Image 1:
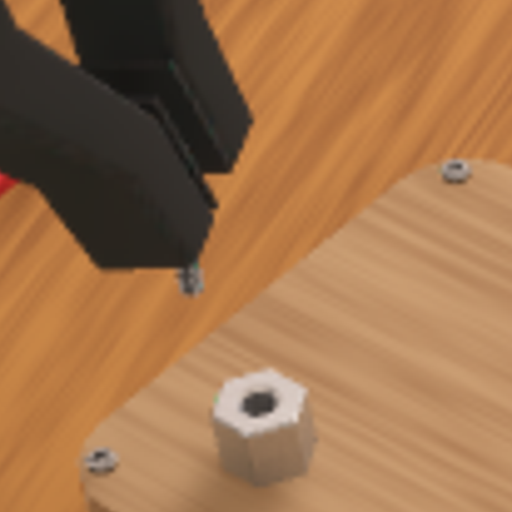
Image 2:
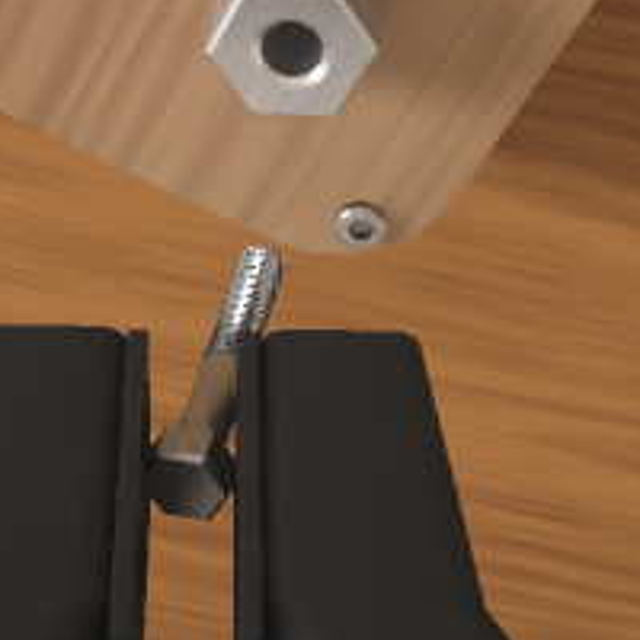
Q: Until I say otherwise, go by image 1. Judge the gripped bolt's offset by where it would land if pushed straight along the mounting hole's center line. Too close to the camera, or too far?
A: Too far.
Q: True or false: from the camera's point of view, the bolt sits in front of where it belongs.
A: False
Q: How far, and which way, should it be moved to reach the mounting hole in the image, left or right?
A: 4.9 mm right
